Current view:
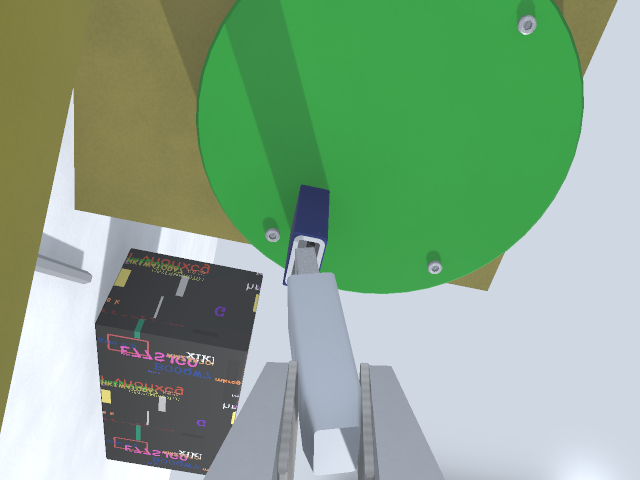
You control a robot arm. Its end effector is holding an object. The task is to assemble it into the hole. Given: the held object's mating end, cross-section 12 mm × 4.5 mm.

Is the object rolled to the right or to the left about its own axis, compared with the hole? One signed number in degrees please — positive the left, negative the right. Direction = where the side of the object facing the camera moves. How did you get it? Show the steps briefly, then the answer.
Across its tip, its midline runs from (295, 268) to (314, 266)
Matched to the hole, that would run from (295, 266) to (313, 268)
So it's rolled about 11° to the left
=> 11
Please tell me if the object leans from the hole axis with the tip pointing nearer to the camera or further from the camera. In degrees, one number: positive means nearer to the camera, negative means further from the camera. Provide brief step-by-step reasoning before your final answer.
If it were straight, the object would be seen about 33° from end-on
It's seen about 39° from end-on
Its tail end leans 39 - 33 = 6° further from the camera, so its tip points nearer to the camera
=> 6
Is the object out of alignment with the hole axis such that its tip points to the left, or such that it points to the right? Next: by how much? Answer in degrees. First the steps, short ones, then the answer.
Tip at (304, 267)
30 mm back along its center line: (321, 364)
If it were straight, that would be at (296, 353)
The difference has a component of 26.4 px to the right
At about 5.2 px/mm, that's 26.4 / 5.2 = 5.1 mm
Its tail end leans asin(5.1 / 30) = 10° that way, so its tip points to the left
=> 10° left
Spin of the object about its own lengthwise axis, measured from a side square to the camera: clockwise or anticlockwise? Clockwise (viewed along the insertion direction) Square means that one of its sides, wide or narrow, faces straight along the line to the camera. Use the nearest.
clockwise
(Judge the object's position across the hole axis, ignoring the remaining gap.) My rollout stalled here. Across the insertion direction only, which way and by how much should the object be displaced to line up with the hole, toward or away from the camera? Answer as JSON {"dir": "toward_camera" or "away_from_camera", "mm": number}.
{"dir": "away_from_camera", "mm": 1.5}
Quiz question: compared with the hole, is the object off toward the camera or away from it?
Toward it
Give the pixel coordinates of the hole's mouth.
(304, 263)
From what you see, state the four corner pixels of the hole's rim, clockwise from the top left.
(299, 239), (320, 243), (309, 286), (289, 282)
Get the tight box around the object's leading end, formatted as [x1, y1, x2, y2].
[294, 246, 314, 287]
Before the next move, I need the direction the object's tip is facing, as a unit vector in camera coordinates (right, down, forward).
[-0.13, -0.60, 0.79]
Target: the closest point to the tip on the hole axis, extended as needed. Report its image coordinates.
(303, 272)
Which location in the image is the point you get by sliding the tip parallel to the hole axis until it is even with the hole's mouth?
(305, 258)
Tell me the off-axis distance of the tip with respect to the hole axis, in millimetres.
1.5
